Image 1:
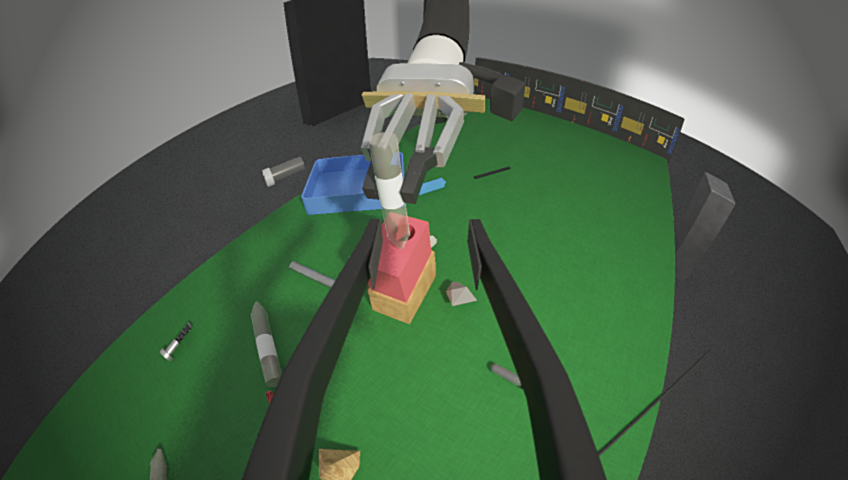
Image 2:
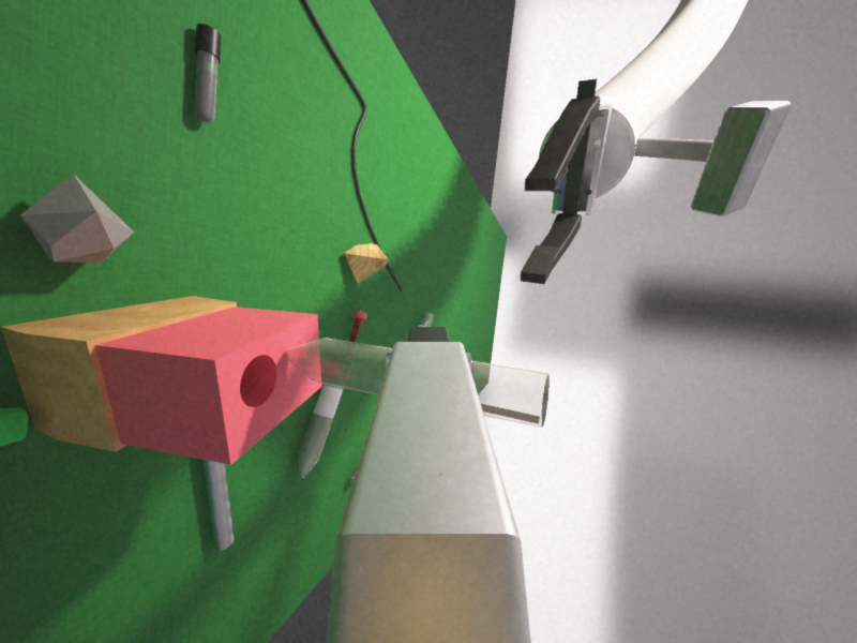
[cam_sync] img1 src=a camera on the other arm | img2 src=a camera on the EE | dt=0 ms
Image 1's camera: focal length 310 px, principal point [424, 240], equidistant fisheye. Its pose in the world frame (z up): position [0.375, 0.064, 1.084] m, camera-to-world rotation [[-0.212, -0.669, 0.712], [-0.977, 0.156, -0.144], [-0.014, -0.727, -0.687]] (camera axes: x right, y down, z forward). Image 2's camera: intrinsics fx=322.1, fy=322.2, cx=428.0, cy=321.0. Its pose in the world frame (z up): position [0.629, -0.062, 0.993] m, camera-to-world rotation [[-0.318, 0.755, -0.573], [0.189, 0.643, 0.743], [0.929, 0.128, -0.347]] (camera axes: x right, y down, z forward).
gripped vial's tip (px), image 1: [400, 247]
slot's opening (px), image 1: [404, 232]
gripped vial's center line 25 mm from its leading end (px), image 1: [397, 228]
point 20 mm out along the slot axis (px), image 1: [401, 218]
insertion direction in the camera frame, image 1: [0.08, 0.61, 0.79]
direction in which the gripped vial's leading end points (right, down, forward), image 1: [0.06, 0.68, 0.73]
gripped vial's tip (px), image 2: [288, 353]
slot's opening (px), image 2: [259, 380]
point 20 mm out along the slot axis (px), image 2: [304, 386]
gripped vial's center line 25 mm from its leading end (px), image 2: [336, 362]
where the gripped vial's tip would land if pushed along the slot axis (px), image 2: [286, 353]
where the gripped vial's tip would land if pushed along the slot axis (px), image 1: [400, 248]

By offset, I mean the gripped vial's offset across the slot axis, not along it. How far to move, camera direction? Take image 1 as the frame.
17.6 mm away from the camera.

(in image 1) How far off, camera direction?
17.6 mm too close to the camera.

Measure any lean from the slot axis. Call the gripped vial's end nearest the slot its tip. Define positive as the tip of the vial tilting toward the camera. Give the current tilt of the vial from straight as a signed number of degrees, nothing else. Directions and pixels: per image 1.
4.9

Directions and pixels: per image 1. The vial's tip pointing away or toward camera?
toward

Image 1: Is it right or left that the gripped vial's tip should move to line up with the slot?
right

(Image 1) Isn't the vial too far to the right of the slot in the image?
No

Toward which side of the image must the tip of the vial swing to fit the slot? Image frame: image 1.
Right

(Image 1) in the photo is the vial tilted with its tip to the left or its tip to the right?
left
